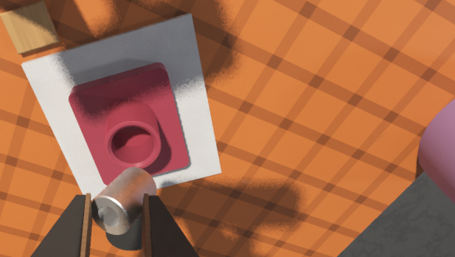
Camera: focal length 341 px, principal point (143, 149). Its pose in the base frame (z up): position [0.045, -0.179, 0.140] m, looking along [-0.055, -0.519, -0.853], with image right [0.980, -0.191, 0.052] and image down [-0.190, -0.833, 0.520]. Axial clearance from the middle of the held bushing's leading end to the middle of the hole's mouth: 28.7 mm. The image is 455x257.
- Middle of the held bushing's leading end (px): (138, 185)
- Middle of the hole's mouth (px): (132, 147)
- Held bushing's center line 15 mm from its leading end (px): (115, 209)
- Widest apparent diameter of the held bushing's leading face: 41 px
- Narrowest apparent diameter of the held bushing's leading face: 30 px
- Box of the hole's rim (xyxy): [110, 127, 154, 165]
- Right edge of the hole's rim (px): (154, 145)
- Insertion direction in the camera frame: [-0.05, -0.52, 0.85]
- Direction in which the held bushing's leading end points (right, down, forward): [0.46, -0.41, 0.79]
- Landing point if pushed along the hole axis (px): (135, 143)
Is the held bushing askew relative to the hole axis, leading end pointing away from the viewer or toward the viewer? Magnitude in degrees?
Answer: Away, 5°
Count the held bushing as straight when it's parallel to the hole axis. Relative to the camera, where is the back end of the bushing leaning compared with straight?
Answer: Toward the camera
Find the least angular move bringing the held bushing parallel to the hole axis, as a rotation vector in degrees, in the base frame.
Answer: [9, 29, 0]
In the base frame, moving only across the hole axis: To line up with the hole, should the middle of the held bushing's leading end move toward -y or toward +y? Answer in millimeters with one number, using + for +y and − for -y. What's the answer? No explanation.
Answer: -2
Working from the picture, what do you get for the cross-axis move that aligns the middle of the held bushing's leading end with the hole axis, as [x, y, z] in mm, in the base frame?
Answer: [-1.6, -1.7, 0.0]
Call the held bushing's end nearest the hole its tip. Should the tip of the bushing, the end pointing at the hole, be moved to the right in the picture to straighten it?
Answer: No
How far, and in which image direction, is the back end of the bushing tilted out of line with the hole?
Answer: 30° to the left
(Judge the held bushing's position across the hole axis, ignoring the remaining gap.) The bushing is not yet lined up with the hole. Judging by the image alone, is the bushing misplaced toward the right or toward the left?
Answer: Toward the right
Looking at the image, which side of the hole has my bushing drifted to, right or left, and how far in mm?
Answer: Right, 1 mm
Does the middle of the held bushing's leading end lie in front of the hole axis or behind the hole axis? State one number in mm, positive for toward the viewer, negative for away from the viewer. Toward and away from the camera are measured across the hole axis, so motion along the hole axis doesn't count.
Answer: +2
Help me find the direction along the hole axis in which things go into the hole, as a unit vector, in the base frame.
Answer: [0.00, 0.00, -1.00]
